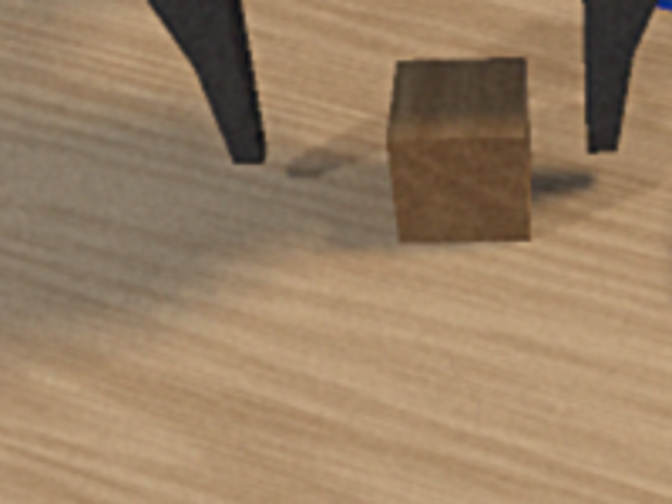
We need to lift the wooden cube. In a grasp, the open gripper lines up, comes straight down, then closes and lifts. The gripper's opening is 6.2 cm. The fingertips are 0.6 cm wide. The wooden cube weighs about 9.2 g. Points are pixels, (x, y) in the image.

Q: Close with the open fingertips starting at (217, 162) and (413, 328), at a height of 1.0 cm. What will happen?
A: The fingers miss it, and close on air.
